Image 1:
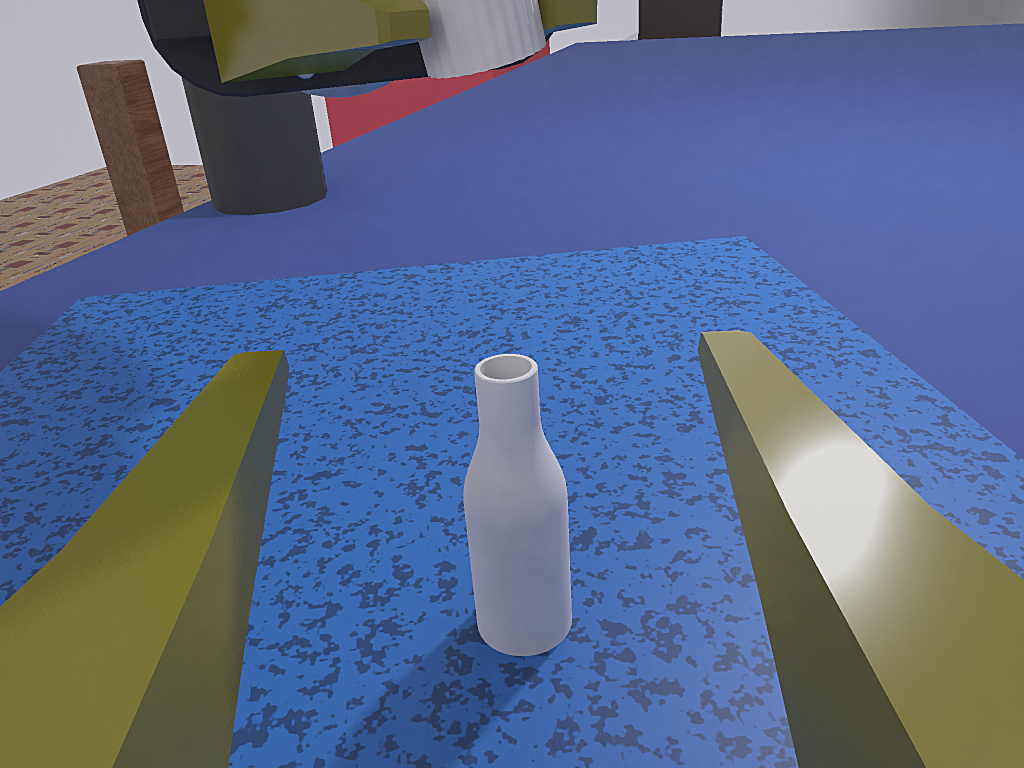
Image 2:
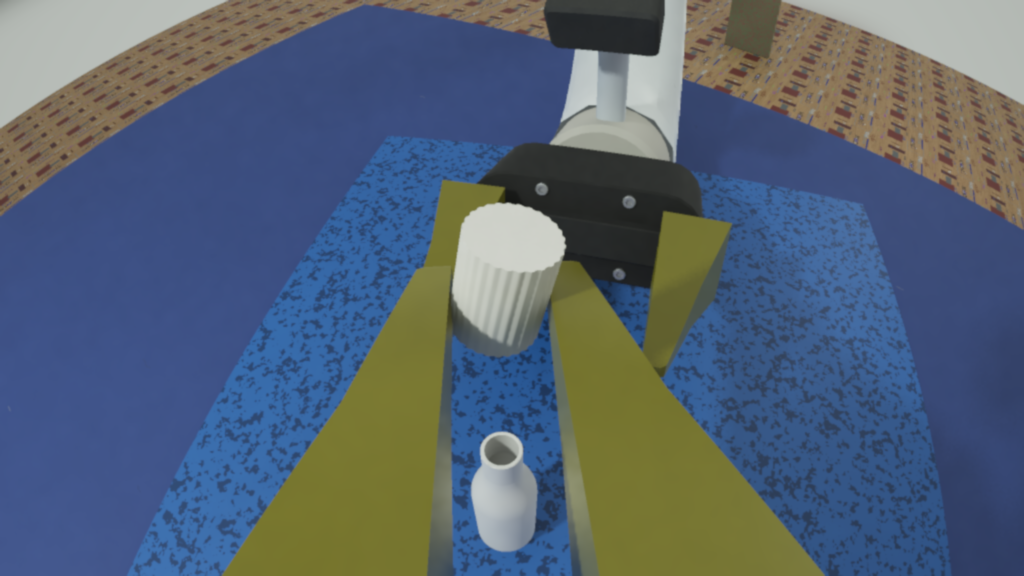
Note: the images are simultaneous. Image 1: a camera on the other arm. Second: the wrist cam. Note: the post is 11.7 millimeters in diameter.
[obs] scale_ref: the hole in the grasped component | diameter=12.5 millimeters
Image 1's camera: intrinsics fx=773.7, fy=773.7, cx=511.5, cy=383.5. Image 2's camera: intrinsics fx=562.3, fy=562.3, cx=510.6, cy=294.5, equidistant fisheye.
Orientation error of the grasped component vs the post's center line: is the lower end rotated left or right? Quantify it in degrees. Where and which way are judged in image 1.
10° right
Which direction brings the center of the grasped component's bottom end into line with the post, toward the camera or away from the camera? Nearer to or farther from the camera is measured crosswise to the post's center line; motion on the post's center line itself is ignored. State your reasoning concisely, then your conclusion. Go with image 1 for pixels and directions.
Image 1: lower end at (486, 58), post at (505, 367)
Image 2: lower end at (494, 320), post at (501, 450)
Let g be the gap along the axis, d the offset away from image 1's camera, and s the offset to the right in image 1
s ≈ 0.6 mm
In image 1 it looks 46.4 mm out along the axis: 0.89 g + 0.45 d = 46.4
In image 2 it looks 25.6 mm out along the axis: 0.45 g - 0.84 d + 0.31 s = 25.6
Solving: g = 53.1 mm, d = -1.8 mm
Final answer: Away
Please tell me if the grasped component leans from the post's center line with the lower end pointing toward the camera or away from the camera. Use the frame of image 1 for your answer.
Away
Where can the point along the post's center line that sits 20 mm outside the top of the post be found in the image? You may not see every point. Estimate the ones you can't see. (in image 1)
(498, 263)
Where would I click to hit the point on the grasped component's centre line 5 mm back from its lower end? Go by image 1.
(478, 23)
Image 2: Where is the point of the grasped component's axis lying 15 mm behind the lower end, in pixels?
(506, 266)
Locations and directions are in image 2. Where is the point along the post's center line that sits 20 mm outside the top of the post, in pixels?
(499, 413)
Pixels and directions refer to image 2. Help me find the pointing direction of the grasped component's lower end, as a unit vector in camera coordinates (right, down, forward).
[-0.17, 0.69, 0.71]
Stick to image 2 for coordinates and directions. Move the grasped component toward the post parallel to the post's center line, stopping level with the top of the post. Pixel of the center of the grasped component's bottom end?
(501, 444)
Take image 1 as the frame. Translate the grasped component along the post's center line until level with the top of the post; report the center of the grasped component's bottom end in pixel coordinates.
(509, 371)
